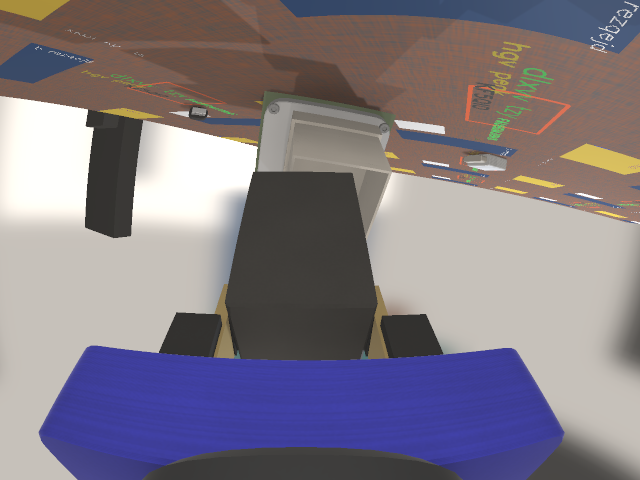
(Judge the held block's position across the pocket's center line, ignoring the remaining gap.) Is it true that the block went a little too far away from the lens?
No

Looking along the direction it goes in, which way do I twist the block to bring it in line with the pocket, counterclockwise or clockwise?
Twist it 9° clockwise.

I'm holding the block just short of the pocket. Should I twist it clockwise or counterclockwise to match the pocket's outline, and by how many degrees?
Clockwise, 9 degrees.

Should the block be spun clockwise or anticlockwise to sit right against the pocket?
clockwise

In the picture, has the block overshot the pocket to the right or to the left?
It has overshot to the left.
